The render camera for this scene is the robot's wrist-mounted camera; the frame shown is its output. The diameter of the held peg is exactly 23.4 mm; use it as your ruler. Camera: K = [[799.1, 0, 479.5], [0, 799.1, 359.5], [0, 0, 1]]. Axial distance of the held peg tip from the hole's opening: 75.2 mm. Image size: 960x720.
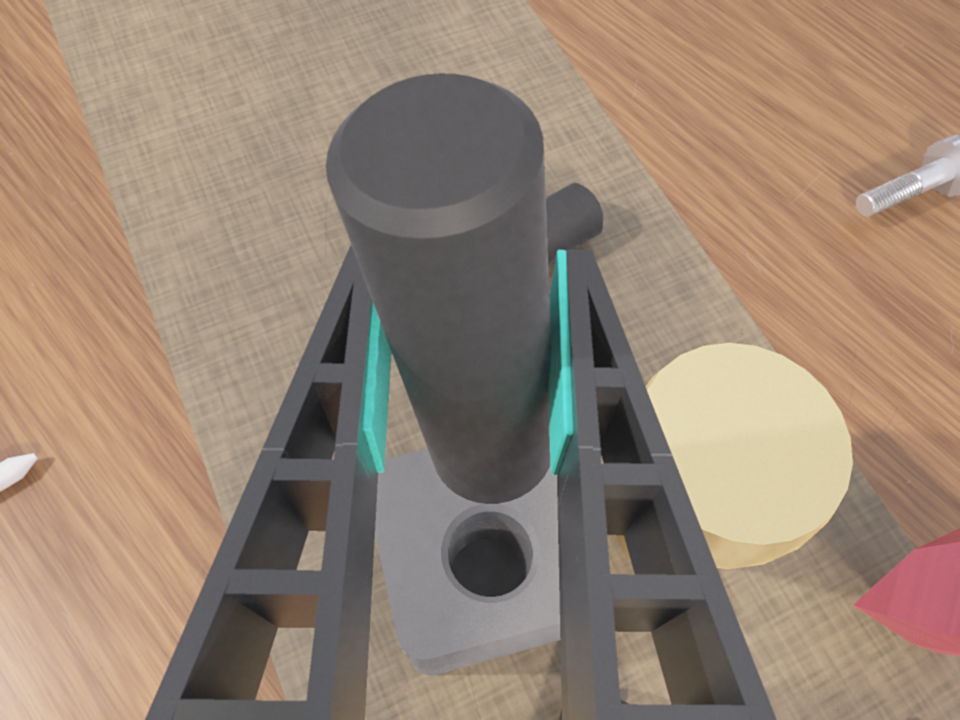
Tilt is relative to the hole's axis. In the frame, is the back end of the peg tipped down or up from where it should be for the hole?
up
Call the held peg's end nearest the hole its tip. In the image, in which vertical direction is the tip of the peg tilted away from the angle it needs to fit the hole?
Down
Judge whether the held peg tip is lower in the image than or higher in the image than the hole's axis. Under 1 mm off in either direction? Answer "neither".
higher
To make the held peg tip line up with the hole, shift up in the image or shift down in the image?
down
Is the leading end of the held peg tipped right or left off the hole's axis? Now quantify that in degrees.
6° right
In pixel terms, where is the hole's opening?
(490, 551)
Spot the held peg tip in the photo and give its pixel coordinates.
(493, 449)
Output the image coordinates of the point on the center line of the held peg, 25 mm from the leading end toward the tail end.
(481, 388)
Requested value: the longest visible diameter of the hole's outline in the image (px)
87
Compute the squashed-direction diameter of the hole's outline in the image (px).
85
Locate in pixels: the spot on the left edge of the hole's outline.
(447, 551)
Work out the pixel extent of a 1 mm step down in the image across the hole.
3.7
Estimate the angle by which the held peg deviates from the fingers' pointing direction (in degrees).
94
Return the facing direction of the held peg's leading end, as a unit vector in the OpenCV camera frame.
[0.09, 0.50, 0.86]
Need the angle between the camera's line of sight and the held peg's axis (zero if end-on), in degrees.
24
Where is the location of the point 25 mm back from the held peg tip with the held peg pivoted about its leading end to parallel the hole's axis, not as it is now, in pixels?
(498, 398)
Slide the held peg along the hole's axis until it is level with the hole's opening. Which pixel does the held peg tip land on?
(484, 540)
